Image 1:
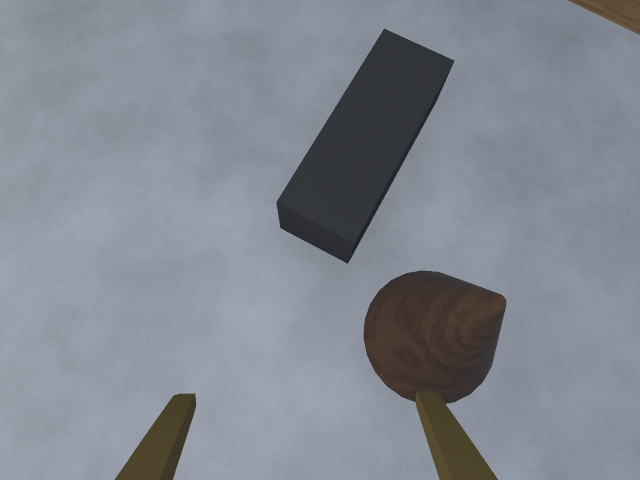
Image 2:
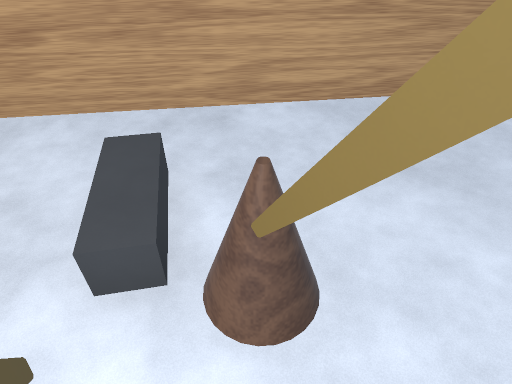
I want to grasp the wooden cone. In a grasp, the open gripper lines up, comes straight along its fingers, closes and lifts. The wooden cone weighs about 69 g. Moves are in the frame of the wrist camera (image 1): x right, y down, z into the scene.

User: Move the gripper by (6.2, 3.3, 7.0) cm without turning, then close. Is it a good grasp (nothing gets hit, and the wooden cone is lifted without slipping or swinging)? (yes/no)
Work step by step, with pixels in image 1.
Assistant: Open fingertips: (376, 420) and (523, 419)
Their height above the table: 1.5 cm
Way in: clear.
Between the pads: nothing. They close 1.1 cm short of it.
Answer: no
